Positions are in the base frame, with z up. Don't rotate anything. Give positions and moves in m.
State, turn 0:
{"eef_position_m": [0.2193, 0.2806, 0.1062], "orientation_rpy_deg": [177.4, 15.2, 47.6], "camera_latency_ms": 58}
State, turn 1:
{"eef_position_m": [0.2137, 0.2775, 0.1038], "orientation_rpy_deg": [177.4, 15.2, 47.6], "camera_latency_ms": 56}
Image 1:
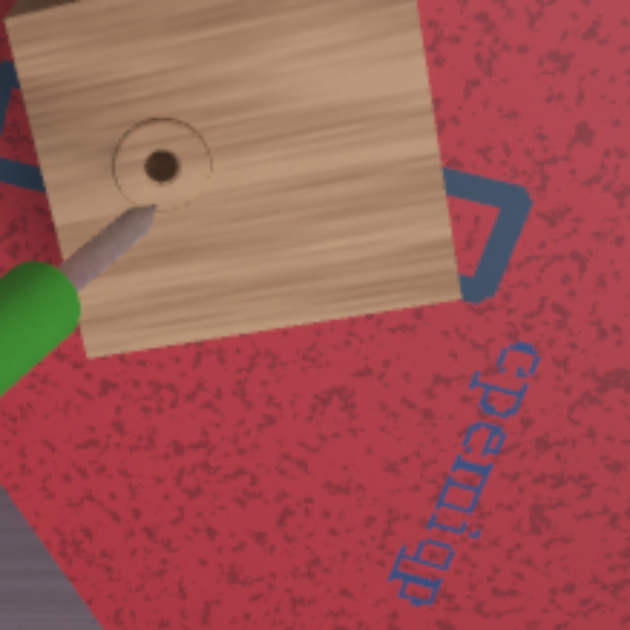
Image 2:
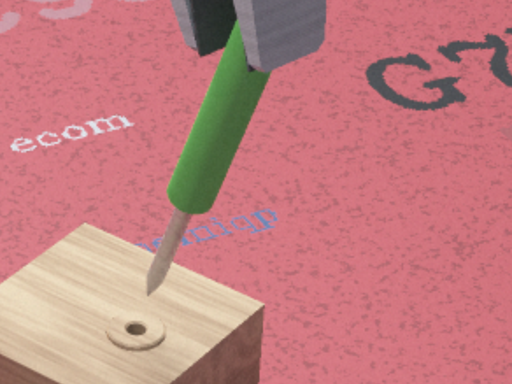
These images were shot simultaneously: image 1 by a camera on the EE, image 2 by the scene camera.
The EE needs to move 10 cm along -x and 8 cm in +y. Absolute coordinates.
[0.1137, 0.3575, 0.1038]
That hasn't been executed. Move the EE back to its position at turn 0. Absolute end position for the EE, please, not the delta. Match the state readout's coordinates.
[0.2193, 0.2806, 0.1062]
